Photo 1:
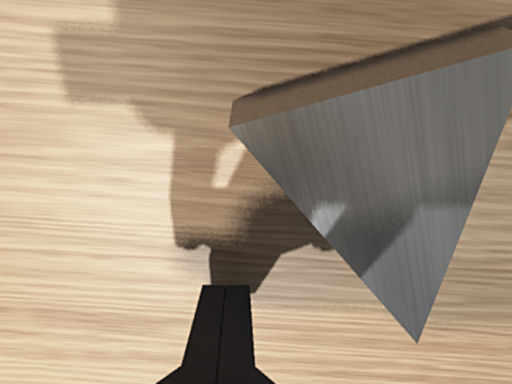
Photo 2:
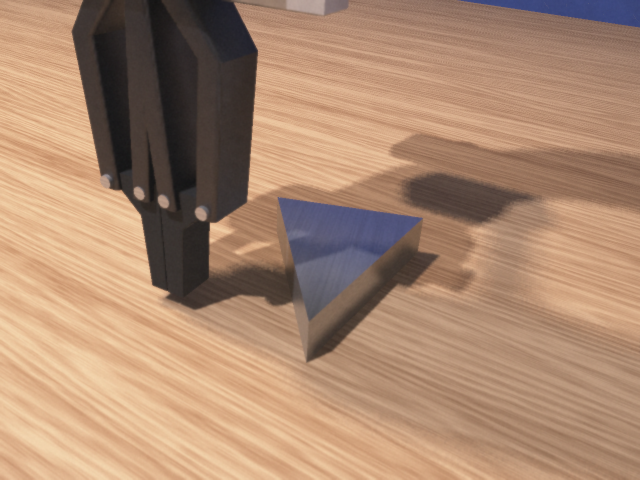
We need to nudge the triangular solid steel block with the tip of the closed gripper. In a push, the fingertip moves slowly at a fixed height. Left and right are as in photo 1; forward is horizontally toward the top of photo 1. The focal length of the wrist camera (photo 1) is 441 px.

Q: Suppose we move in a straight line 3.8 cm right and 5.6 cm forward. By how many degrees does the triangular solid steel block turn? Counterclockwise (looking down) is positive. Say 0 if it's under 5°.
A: -21

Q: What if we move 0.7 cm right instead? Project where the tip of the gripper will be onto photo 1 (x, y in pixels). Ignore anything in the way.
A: (248, 303)
